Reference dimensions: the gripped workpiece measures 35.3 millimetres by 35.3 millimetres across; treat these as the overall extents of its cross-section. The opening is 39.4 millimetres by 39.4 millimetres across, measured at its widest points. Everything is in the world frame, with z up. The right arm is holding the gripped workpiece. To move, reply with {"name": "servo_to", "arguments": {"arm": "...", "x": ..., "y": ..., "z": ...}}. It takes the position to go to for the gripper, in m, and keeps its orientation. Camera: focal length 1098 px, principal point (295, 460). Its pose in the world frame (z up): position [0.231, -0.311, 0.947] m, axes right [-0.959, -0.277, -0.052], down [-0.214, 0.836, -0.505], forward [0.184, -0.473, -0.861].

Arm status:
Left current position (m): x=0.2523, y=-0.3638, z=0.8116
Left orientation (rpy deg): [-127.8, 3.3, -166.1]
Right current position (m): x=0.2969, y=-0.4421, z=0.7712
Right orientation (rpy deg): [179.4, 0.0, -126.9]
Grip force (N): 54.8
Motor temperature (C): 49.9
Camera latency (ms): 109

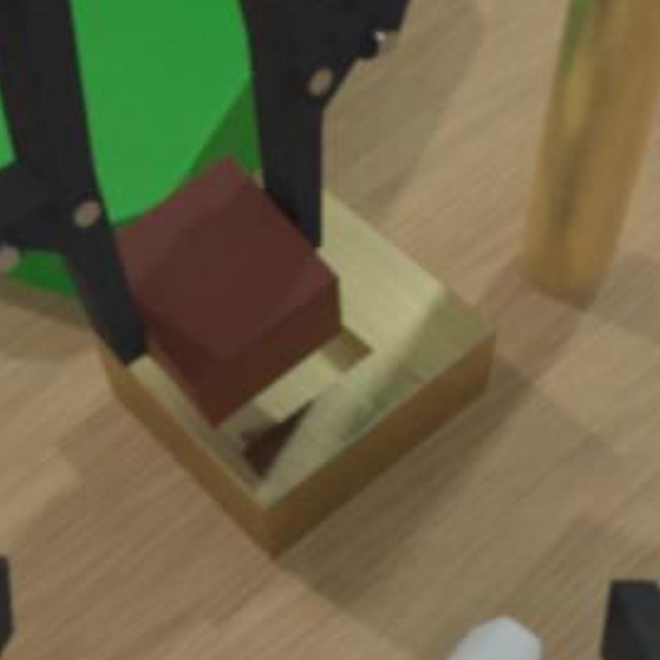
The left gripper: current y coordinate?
-0.3638 m
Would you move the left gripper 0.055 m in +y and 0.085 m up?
{"name": "servo_to", "arguments": {"arm": "left", "x": 0.2523, "y": -0.3088, "z": 0.8966}}
